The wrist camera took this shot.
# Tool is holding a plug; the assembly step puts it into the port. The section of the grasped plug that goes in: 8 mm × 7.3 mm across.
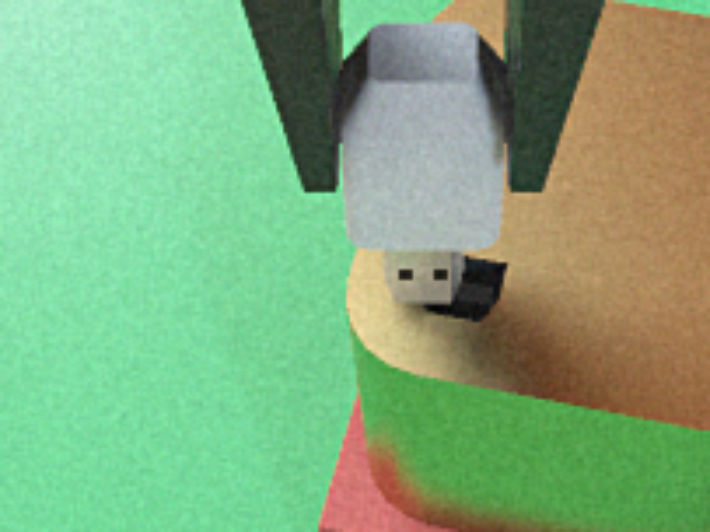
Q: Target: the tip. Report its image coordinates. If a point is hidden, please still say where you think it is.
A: (423,274)

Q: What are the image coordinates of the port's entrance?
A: (461,286)

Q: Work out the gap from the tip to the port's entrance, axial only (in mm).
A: 1.0

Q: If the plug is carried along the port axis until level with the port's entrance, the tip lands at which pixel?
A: (423,279)

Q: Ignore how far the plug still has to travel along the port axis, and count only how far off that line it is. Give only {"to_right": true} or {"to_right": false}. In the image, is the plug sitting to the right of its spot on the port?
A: {"to_right": false}

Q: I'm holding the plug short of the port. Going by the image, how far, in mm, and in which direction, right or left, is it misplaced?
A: 3.8 mm, left

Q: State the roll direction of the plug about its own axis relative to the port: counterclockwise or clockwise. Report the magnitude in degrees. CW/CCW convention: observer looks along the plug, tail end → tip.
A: 14° counterclockwise

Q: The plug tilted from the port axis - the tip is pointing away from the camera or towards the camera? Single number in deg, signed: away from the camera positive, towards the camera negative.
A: 1

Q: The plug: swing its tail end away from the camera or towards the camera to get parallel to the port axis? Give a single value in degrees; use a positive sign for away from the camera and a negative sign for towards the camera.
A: 1

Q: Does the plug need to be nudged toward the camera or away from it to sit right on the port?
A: Toward it

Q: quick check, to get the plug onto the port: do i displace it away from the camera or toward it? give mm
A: toward the camera, 1.1 mm
